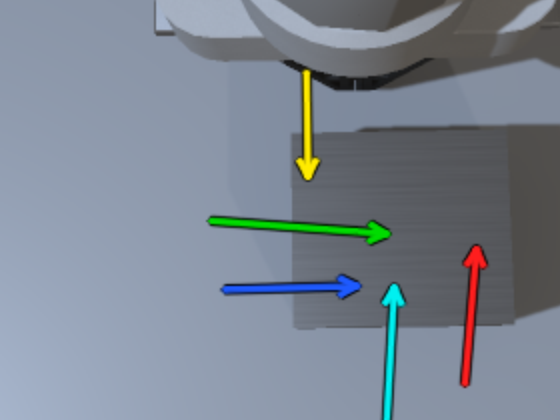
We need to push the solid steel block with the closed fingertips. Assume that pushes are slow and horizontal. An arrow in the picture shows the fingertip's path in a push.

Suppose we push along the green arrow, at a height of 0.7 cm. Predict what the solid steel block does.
It slides along with almost no turn.
